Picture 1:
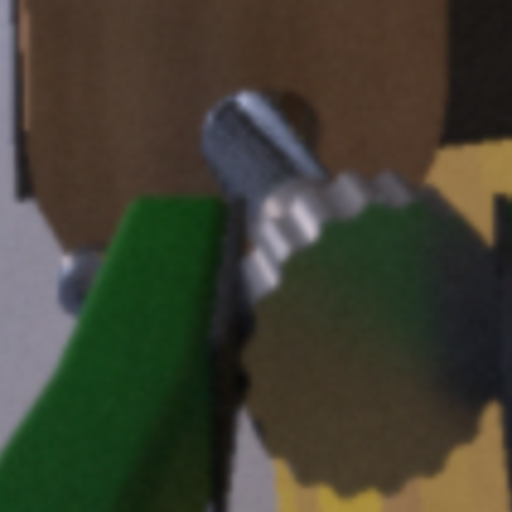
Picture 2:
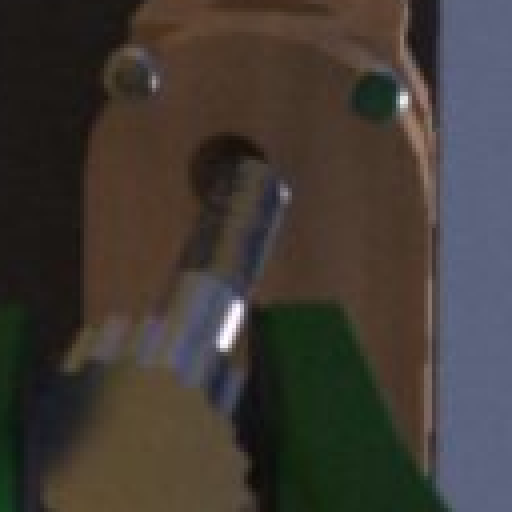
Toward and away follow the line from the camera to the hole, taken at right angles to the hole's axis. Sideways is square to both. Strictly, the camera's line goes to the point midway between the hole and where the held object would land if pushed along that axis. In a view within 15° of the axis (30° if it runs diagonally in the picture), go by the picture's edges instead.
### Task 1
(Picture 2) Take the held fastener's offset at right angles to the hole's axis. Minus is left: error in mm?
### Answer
3 mm

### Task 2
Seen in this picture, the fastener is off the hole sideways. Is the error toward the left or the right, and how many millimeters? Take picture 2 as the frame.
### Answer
Toward the right, 3 mm

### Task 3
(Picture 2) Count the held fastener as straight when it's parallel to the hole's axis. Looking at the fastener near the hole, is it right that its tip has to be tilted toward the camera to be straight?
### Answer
No

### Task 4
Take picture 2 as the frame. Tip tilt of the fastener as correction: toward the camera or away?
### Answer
As correction, the tip should be tilted 8° away from the camera.

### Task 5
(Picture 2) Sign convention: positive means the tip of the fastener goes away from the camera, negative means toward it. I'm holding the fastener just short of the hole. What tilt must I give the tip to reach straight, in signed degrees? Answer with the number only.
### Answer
8
